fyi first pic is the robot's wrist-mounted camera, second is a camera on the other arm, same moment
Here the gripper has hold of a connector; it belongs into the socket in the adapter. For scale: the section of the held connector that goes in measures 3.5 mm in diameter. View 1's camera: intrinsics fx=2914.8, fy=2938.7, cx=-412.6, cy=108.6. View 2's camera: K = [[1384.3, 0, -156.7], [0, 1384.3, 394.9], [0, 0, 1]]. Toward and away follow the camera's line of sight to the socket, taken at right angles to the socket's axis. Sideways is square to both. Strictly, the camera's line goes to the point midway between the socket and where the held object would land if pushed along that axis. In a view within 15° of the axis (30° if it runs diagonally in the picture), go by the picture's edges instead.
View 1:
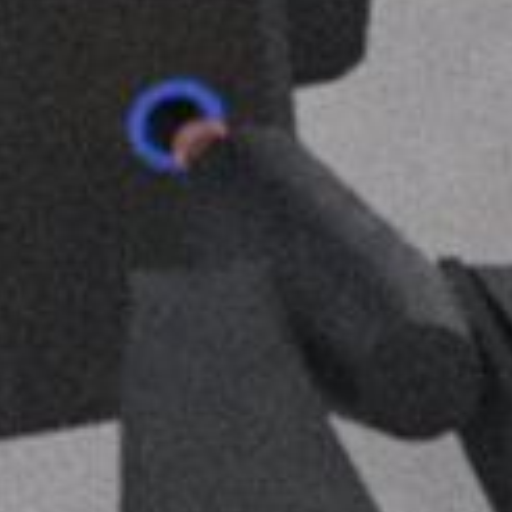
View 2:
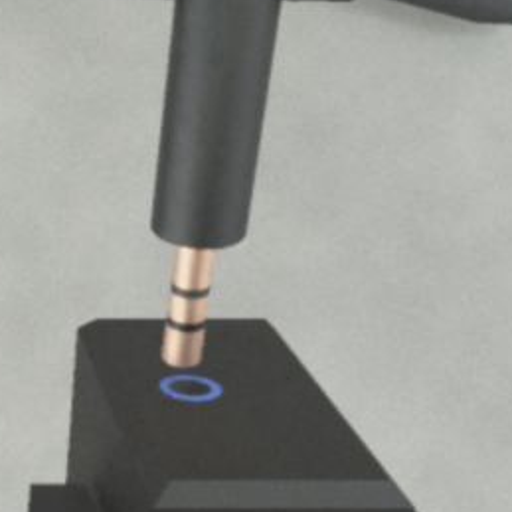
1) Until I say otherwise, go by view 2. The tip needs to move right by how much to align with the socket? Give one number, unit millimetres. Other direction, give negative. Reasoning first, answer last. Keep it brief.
Tip at (180, 361), socket at (190, 388)
Gap along the axis ≈ 2.4 mm
Pushed straight in, it lands at (178, 385)
Its miss has a component of 12.4 px left
Scale that way ≈ 10.83 px/mm
Offset = 12.4 / 10.83 = 1.1 mm
=> +1.1

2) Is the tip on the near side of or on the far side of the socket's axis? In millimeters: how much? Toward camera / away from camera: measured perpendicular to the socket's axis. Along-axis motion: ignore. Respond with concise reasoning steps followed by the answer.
View 2: tip at (180, 361), socket at (190, 388)
View 1: tip at (201, 147), socket at (175, 125)
Let g be the gap along the axis, d the offset away from view 2's camera, and s the offset to the right in view 2
s ≈ -1.1 mm
In view 2 it looks 2.4 mm out along the axis: 0.92 g + 0.39 d = 2.4
In view 1 it looks 1.9 mm out along the axis: 0.41 g + 0.76 d - 0.5 s = 1.9
Solving: g = 2.4 mm, d = 0.5 mm
=> 0.5 mm to the far side

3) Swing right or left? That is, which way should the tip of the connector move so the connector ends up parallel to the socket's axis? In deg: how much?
1° right

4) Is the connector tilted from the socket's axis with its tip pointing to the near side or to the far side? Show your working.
If it were straight, the connector would be seen about 68° from end-on
It's seen about 59° from end-on
Its rear end leans 68 - 59 = 9° to the near side, so its tip points to the far side
=> Far side
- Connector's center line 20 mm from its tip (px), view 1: (276, 228)
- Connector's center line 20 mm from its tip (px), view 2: (206, 165)
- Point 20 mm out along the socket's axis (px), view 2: (213, 182)
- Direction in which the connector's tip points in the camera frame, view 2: [0.02, 0.83, 0.55]
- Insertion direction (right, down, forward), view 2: [0.00, 0.91, 0.41]
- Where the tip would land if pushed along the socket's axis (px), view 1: (193, 132)

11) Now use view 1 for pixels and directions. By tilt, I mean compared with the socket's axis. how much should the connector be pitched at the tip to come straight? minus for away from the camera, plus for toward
+8°

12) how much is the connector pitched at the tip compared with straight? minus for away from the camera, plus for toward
-8°

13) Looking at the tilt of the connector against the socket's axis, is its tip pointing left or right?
Left
